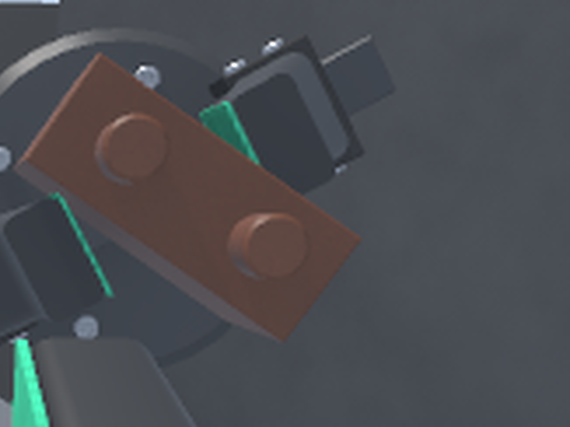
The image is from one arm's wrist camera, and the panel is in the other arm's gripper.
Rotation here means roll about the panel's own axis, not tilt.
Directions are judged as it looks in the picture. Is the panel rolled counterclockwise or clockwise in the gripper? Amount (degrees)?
Counterclockwise, 27°

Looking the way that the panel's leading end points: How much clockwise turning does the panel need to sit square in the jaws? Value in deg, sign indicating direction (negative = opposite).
-27
